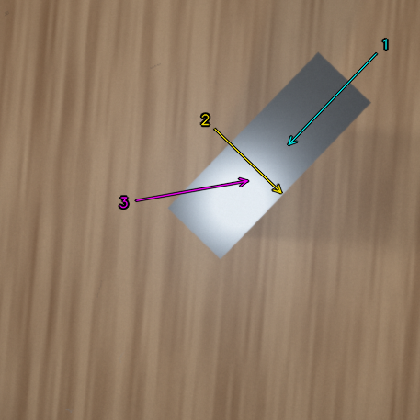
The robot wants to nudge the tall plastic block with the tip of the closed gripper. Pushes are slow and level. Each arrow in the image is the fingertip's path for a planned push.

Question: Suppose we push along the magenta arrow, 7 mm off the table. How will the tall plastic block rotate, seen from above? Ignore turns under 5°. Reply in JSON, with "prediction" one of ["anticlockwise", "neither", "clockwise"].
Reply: {"prediction": "anticlockwise"}
